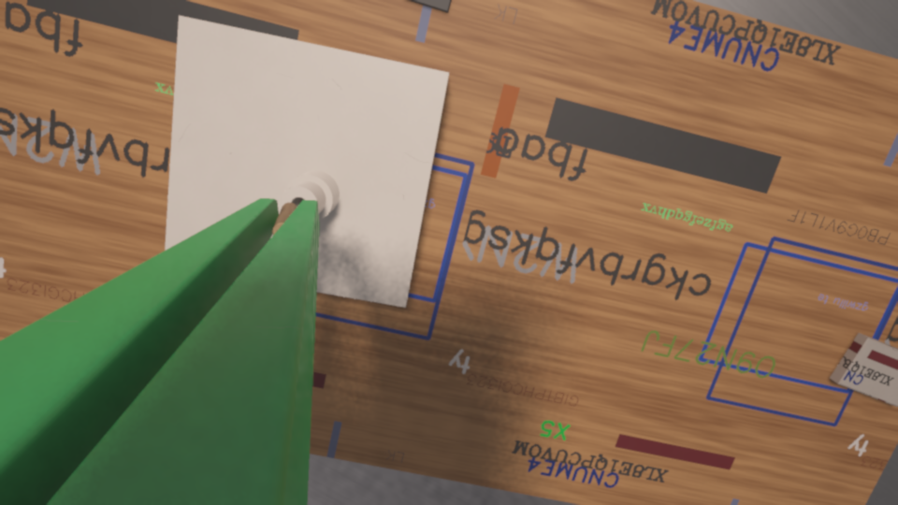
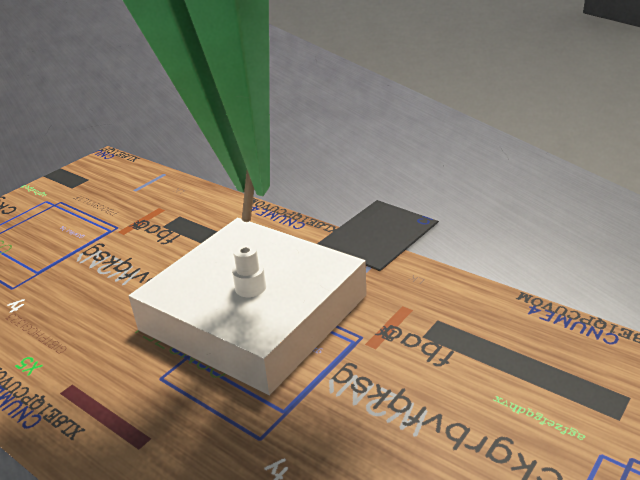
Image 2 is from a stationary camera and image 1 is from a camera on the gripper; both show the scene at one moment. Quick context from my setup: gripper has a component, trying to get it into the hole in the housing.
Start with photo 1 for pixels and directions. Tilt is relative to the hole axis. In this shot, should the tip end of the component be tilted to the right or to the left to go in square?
It should be tilted to the right.

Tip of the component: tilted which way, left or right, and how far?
13° to the left

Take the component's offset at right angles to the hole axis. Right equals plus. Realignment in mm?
-2.0 mm

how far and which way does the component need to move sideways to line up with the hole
2.0 mm left

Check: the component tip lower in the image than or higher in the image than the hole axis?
Higher

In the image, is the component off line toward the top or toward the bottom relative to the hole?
Toward the top
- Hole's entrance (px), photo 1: (298, 205)
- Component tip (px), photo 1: (289, 210)
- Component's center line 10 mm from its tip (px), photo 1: (287, 217)
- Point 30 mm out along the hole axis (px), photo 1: (263, 229)
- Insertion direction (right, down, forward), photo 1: [-0.03, -0.25, 0.97]
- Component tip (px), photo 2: (246, 219)
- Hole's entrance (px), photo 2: (244, 250)
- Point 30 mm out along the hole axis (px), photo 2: (236, 192)
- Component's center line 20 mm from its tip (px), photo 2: (250, 181)
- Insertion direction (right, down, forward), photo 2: [0.07, 0.83, 0.56]
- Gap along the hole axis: 15.6 mm
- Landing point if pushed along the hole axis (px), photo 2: (250, 249)
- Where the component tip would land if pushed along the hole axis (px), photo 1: (305, 199)
